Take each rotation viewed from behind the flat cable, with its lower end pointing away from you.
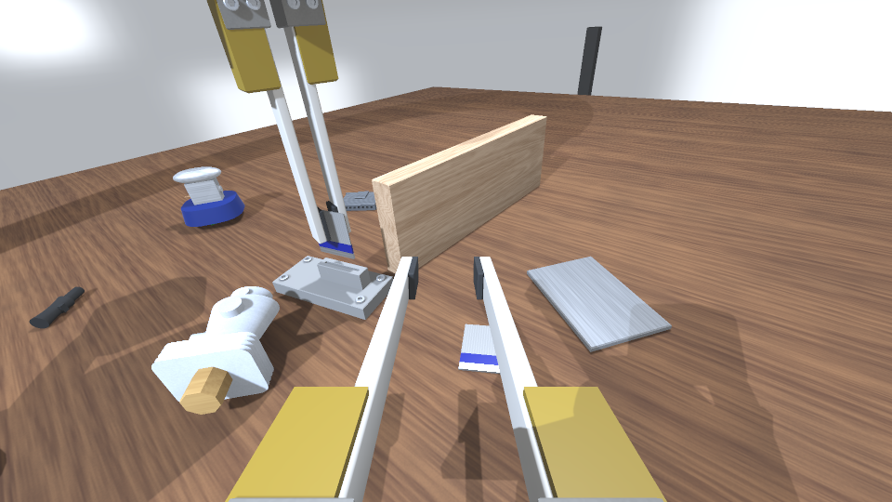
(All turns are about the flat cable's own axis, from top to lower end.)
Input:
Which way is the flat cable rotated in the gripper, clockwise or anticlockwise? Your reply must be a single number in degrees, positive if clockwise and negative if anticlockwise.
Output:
-27

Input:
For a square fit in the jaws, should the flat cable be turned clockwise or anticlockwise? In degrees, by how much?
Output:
27° clockwise
